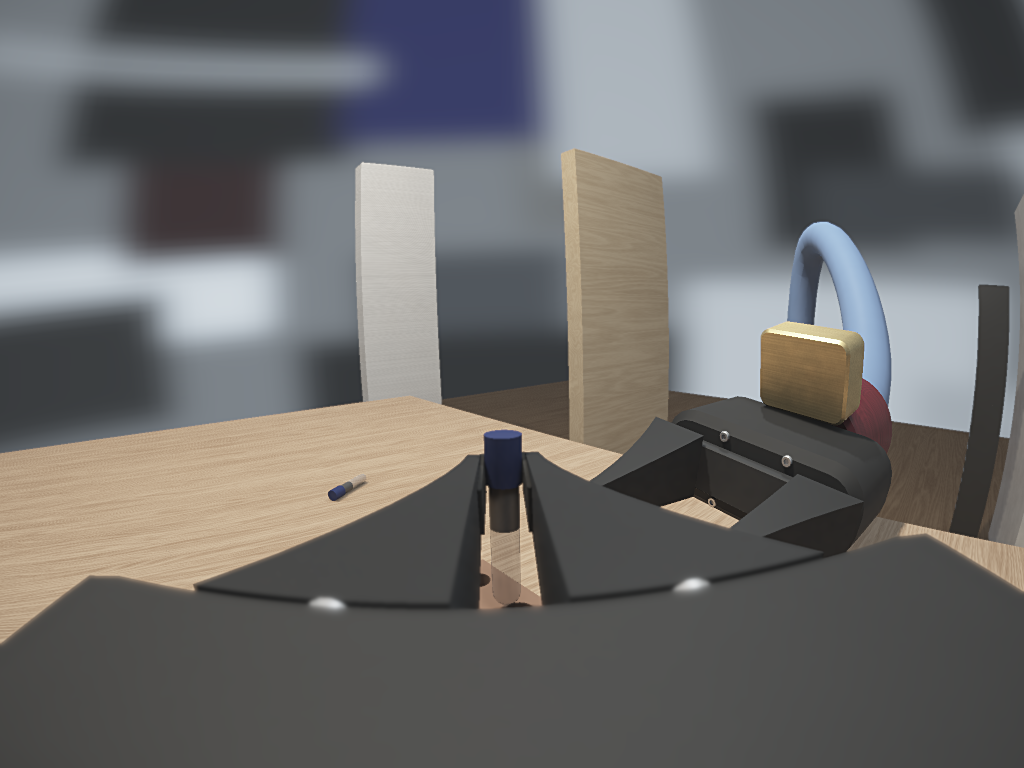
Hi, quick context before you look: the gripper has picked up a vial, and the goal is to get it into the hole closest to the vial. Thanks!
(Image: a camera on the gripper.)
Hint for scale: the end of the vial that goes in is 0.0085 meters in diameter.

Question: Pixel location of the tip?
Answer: x=506, y=602
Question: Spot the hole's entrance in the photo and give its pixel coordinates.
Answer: x=519, y=610
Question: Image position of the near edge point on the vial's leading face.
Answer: x=506, y=605
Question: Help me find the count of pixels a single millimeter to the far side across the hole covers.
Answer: 1.9
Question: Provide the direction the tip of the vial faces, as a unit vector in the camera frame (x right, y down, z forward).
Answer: [0.02, 0.99, 0.13]
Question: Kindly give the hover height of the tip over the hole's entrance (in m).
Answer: 0.0027 m
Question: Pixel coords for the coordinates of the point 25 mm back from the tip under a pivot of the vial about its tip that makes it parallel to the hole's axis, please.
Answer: x=503, y=530
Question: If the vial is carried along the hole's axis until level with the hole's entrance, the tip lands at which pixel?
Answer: x=507, y=609
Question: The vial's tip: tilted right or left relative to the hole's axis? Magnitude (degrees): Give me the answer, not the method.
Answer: Left, 1 degree
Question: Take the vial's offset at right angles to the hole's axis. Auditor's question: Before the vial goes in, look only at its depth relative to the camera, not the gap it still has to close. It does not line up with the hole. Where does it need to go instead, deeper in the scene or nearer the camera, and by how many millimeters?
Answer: Nearer the camera, 1.0 mm
